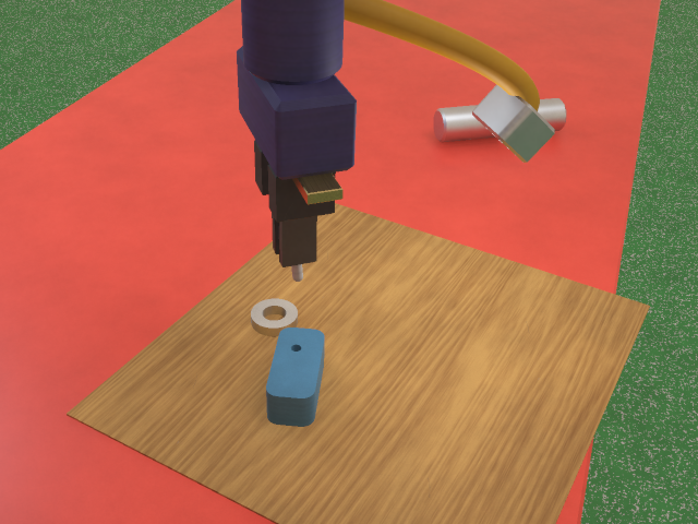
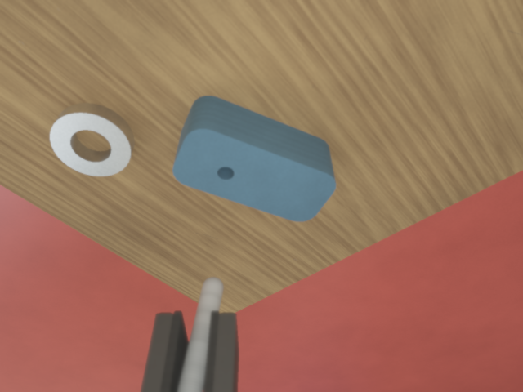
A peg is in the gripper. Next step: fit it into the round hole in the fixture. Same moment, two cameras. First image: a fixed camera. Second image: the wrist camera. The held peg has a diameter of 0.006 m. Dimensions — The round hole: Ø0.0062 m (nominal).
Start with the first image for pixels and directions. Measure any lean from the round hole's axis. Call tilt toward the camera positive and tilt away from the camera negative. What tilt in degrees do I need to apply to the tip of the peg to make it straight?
-5°
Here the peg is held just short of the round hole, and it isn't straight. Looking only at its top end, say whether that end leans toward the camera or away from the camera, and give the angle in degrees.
Away from the camera, 5°
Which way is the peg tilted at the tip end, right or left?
Right
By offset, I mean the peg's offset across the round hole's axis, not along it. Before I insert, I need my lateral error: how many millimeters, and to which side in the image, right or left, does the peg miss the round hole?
1.4 mm, right
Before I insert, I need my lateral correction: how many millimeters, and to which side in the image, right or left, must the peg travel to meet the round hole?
1.4 mm, left
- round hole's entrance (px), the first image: (296, 348)
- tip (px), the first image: (298, 280)
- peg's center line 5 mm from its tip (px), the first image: (297, 273)
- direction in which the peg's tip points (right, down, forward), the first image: [0.06, 0.86, 0.50]
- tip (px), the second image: (214, 278)
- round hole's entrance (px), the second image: (225, 173)
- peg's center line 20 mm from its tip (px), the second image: (200, 344)
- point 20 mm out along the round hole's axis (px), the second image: (222, 211)
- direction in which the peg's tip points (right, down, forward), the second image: [0.11, -0.71, 0.69]
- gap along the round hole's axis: 49.5 mm
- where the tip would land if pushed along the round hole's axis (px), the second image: (225, 170)
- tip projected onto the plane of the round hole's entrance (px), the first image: (298, 347)
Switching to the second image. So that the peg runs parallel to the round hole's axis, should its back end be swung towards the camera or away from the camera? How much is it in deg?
4° towards
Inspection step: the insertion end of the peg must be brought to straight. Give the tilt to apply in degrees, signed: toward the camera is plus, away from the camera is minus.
-4°
